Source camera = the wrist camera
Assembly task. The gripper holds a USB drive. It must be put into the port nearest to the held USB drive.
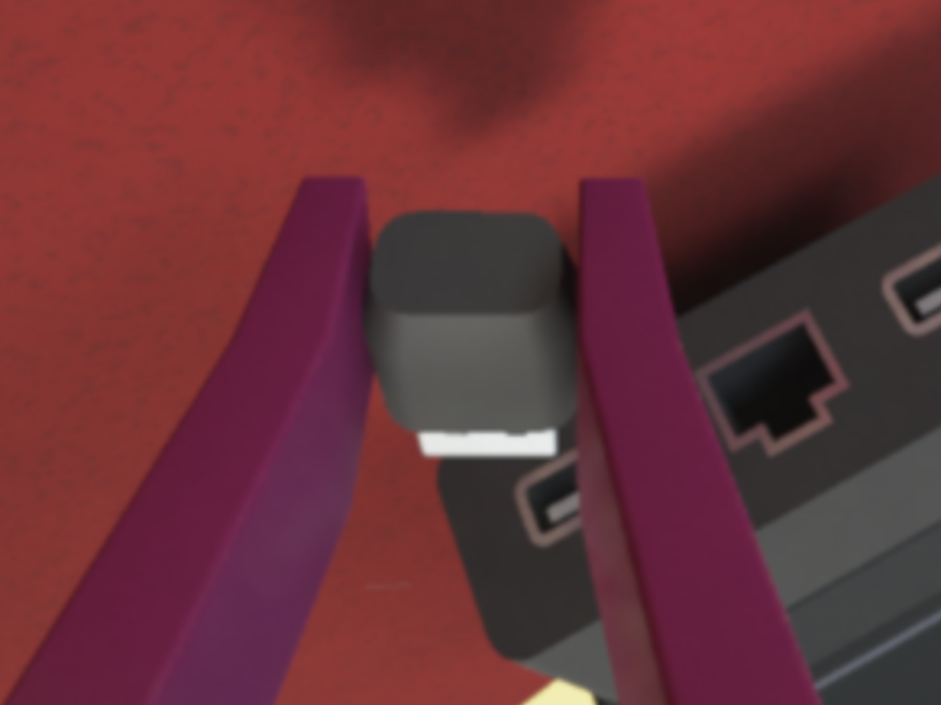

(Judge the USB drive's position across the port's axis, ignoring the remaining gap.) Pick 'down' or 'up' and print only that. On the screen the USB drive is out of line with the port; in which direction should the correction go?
up

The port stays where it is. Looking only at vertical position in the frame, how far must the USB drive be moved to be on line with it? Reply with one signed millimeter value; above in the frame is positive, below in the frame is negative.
+0.9 mm

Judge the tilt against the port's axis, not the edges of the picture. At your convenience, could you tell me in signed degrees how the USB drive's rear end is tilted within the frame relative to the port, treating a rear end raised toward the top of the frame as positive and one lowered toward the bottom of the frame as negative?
+6°

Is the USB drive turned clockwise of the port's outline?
Yes.

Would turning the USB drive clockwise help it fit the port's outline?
No.

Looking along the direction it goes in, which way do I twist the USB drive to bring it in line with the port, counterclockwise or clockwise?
Twist it 23° counterclockwise.

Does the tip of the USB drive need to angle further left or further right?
Further right

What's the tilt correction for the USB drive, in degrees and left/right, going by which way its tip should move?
15° right

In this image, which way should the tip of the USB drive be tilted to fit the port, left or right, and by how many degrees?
Right, 15 degrees

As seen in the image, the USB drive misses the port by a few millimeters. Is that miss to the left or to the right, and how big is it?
To the left, 1.2 mm

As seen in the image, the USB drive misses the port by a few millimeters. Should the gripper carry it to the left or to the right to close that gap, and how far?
To the right, 1.2 mm

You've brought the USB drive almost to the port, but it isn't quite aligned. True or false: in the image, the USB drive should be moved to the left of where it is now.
False
